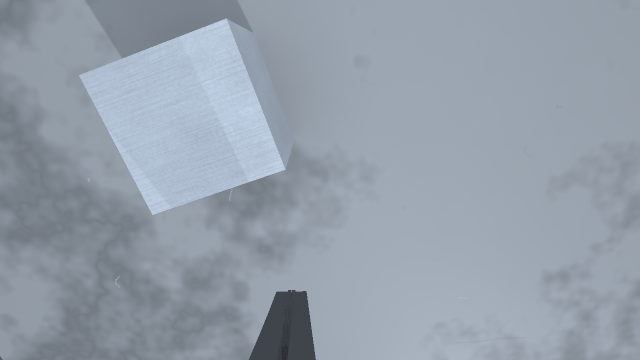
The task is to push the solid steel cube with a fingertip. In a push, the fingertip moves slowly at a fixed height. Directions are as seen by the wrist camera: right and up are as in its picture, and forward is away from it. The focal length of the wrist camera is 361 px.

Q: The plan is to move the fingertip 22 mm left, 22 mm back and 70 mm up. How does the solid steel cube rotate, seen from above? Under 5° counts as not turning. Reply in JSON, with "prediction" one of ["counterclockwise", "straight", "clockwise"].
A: {"prediction": "counterclockwise"}

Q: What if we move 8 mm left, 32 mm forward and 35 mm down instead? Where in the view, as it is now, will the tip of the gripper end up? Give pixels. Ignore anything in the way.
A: [280, 355]
